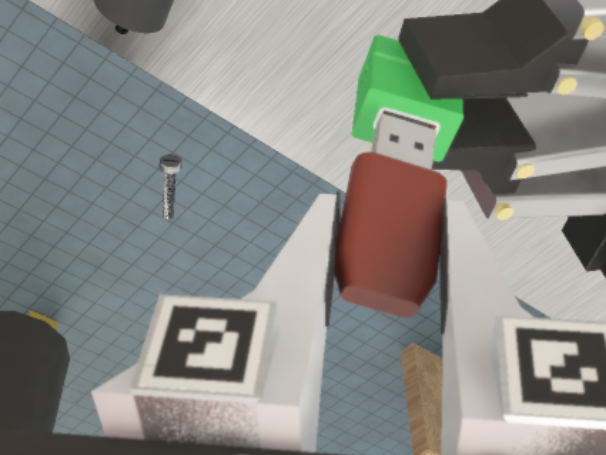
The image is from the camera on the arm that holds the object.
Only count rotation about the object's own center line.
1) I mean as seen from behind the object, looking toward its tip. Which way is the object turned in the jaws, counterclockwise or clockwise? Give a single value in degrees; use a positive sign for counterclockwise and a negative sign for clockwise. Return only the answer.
-17
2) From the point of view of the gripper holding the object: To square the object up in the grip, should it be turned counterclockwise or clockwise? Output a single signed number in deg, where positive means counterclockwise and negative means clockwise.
17
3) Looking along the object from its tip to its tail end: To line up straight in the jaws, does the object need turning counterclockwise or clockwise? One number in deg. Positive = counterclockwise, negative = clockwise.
-17
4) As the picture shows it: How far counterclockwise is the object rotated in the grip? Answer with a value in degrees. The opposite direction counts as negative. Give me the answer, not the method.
-17
